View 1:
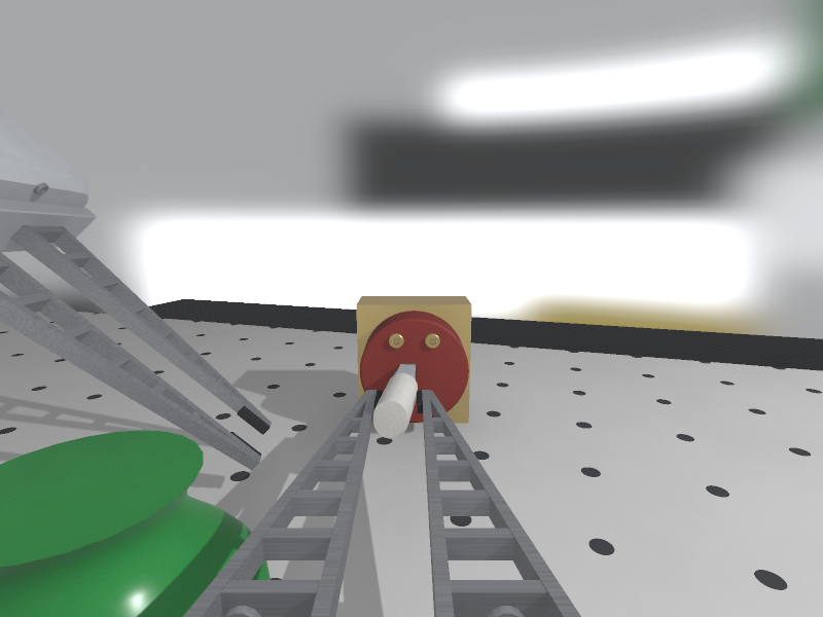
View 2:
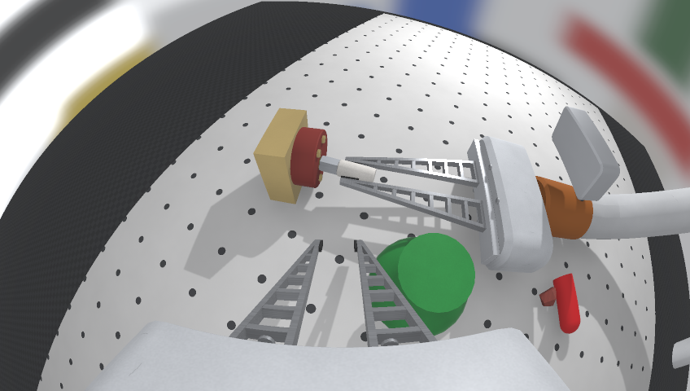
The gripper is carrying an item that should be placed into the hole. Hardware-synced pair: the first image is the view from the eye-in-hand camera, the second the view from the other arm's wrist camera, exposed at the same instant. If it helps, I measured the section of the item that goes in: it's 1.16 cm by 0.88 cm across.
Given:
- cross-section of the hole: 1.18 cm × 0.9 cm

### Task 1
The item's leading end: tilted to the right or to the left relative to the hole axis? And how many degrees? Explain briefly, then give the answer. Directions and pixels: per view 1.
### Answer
Leading end at (408, 376)
30 mm back along its center line: (397, 403)
If it were straight, that would be at (407, 404)
The difference has a component of 10.9 px to the left
At about 2.68 px/mm, that's 10.9 / 2.68 = 4.1 mm
Its rear end leans asin(4.1 / 30) = 8° that way, so its leading end points to the right
Answer: Right, 8°
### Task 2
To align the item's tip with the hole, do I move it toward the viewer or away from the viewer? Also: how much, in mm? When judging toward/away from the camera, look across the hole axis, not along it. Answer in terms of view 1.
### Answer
0.0 mm
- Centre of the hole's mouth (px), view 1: (408, 376)
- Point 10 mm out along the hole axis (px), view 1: (408, 384)
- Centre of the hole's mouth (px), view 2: (320, 162)
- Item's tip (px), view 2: (321, 163)
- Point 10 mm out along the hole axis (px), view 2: (332, 164)
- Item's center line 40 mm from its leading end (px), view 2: (369, 175)
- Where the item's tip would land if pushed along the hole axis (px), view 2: (320, 162)
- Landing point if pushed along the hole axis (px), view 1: (408, 376)
